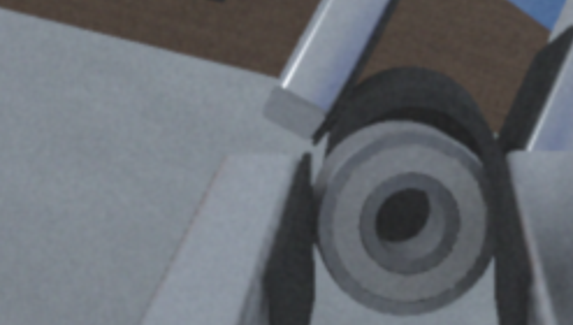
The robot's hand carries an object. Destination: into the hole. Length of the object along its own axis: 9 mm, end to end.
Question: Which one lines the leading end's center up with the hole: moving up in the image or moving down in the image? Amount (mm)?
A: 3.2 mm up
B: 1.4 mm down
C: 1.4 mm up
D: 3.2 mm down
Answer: D
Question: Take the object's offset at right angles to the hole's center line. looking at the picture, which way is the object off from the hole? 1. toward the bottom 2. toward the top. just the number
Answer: 2
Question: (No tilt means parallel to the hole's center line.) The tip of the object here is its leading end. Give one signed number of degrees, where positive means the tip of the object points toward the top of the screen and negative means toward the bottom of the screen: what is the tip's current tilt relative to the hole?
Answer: -3.7
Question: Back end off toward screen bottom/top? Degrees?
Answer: Toward screen top, 3.7°
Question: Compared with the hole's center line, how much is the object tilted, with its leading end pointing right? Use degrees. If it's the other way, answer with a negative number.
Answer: -8.1
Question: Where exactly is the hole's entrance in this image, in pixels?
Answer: (413, 179)
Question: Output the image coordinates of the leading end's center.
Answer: (397, 209)
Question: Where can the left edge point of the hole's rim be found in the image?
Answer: (339, 179)
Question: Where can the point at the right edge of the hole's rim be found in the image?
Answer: (486, 178)
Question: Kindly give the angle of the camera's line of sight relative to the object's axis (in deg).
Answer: 14.1
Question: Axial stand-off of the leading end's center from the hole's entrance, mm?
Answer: Unclear when looking along the axis: probably 25 to 43 mm. A look from the side would settle it.
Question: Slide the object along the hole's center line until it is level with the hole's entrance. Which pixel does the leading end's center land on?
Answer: (392, 157)
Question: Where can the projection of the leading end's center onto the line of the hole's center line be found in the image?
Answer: (422, 235)
